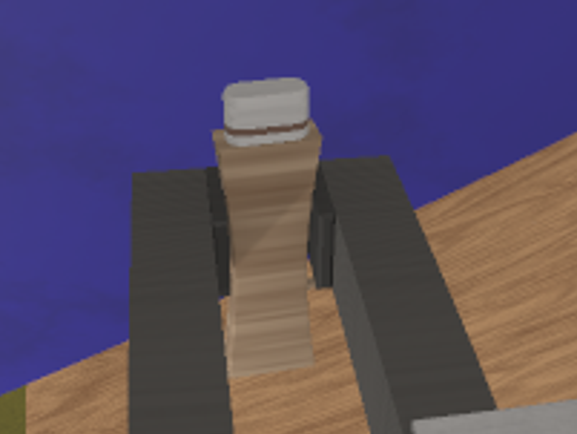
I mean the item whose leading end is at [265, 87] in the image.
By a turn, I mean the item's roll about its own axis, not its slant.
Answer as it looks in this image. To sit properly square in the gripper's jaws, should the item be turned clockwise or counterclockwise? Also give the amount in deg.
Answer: clockwise, 6°
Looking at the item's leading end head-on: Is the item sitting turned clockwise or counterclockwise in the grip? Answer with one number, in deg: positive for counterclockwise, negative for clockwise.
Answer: 6
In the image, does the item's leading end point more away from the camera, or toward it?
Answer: toward
